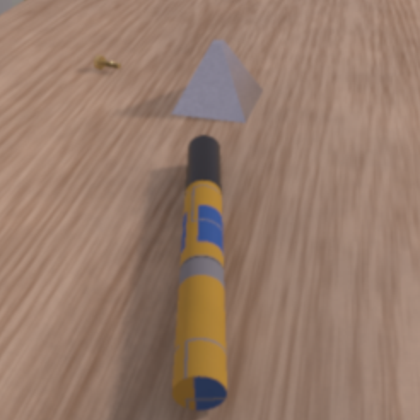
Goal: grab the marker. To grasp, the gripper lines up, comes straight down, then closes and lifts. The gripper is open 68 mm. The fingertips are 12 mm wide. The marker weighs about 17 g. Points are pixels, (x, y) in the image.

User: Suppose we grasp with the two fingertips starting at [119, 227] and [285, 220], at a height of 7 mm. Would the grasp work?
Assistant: Yes
